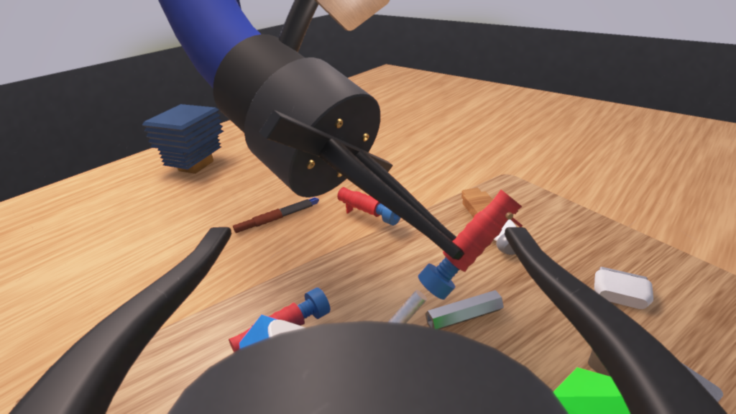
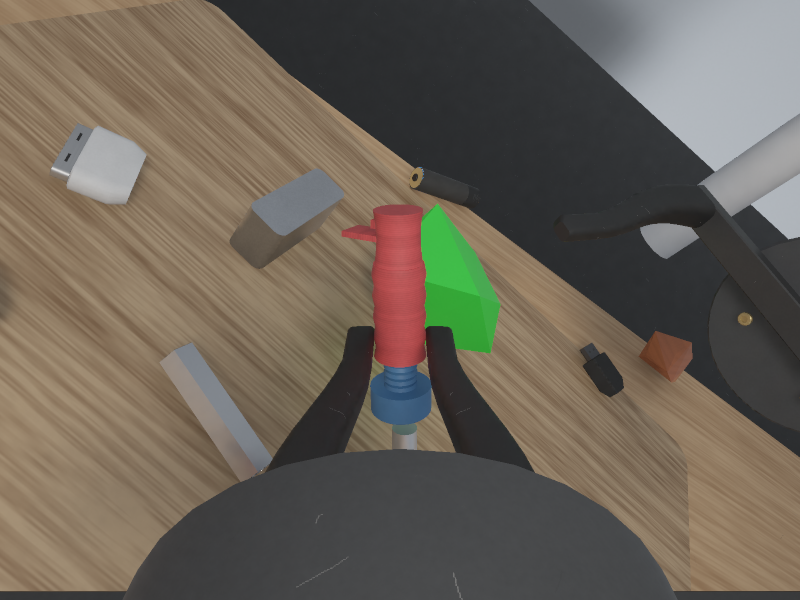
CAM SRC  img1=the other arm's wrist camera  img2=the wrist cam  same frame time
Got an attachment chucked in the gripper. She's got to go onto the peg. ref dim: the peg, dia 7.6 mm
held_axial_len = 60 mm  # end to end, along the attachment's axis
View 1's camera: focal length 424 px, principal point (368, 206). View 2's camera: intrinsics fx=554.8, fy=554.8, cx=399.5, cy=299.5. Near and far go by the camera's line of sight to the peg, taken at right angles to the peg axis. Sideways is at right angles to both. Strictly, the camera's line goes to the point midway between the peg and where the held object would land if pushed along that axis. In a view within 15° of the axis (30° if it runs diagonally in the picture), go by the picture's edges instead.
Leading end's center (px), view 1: (431, 287)
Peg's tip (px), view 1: (421, 295)
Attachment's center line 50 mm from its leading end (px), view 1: (497, 213)
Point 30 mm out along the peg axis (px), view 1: (459, 251)
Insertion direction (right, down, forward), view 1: [-0.61, 0.76, 0.22]
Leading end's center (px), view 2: (401, 408)
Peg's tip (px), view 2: (404, 427)
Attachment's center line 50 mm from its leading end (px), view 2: (398, 246)
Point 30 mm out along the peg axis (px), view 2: (405, 338)
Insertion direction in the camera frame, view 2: [0.00, 0.93, 0.38]
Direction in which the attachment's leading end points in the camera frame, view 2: [0.01, 0.93, 0.37]
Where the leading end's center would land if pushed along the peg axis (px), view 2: (401, 425)
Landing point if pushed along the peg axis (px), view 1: (423, 296)
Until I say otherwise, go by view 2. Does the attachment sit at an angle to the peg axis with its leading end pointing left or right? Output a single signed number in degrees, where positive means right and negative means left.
1
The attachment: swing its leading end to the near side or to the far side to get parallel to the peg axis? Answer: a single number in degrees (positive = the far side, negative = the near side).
0
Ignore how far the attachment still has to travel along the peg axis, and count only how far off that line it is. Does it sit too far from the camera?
Yes.
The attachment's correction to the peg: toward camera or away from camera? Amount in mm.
Toward camera, 1 mm.
